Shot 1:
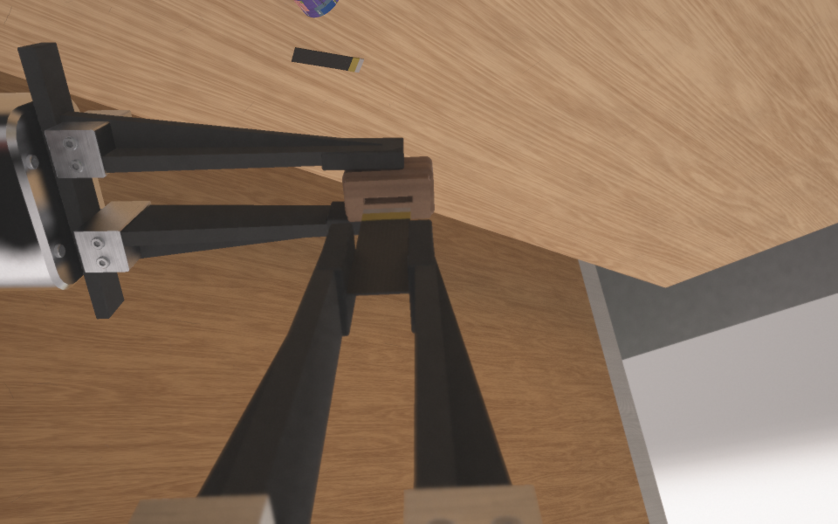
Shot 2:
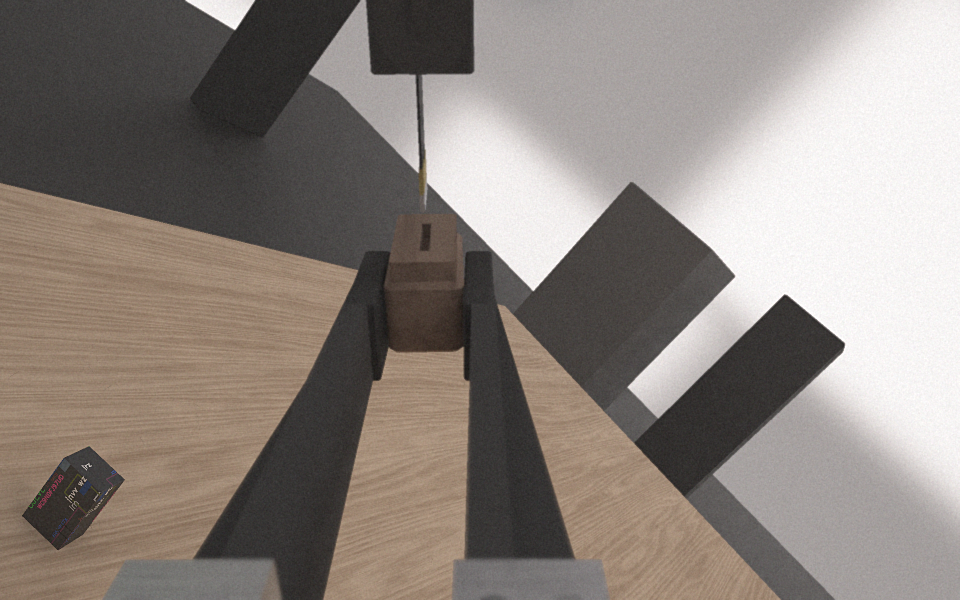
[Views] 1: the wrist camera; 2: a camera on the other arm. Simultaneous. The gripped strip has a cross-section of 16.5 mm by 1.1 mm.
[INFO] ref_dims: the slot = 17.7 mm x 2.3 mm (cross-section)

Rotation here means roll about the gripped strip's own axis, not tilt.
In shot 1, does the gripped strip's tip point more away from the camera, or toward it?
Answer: Away
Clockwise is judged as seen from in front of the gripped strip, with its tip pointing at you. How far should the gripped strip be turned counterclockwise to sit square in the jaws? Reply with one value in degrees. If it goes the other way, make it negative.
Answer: 0
